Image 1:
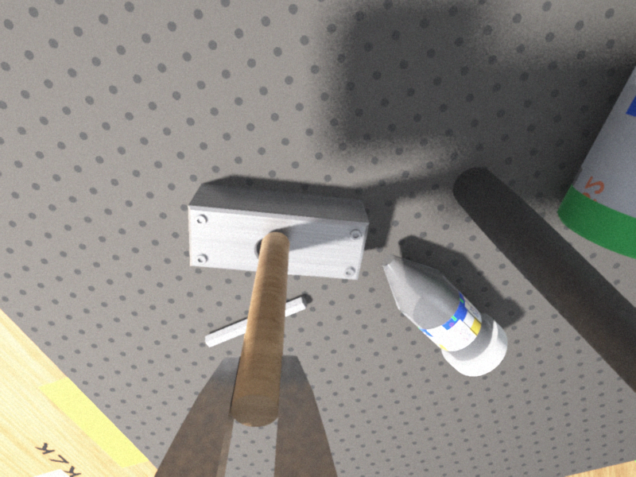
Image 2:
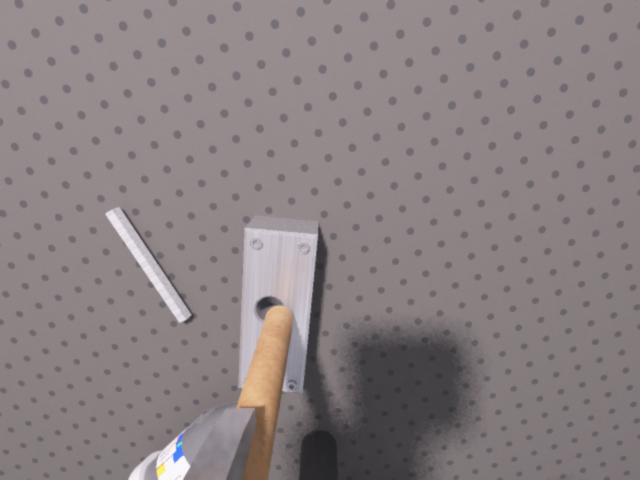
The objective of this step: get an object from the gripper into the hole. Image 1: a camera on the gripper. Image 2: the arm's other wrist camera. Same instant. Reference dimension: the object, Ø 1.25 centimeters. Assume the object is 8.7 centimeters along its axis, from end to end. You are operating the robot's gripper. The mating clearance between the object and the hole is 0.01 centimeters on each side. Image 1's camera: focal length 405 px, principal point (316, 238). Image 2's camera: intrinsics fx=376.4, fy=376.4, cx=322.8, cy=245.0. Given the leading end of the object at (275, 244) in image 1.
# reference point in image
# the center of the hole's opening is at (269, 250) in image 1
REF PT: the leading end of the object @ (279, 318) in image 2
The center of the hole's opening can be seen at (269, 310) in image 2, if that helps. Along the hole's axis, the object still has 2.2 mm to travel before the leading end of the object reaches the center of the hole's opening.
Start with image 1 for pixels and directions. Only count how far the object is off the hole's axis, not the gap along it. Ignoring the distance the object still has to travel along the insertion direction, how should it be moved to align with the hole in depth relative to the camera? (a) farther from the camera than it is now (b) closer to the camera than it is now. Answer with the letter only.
a
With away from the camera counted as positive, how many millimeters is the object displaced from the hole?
-5 mm
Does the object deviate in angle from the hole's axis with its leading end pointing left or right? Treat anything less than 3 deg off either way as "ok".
ok
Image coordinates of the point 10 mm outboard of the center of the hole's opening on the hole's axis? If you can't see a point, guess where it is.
(268, 262)
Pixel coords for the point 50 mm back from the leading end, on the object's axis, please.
(266, 317)
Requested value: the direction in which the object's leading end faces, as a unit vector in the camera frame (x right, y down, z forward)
[-0.03, -0.48, 0.88]
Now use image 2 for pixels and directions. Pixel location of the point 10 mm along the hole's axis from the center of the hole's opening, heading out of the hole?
(266, 321)
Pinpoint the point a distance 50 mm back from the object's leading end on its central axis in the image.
(262, 392)
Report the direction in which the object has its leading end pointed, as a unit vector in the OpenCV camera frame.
[0.00, -0.28, 0.96]
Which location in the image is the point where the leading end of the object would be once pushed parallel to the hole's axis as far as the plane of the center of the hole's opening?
(280, 316)
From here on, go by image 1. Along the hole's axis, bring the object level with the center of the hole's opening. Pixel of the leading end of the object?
(276, 241)
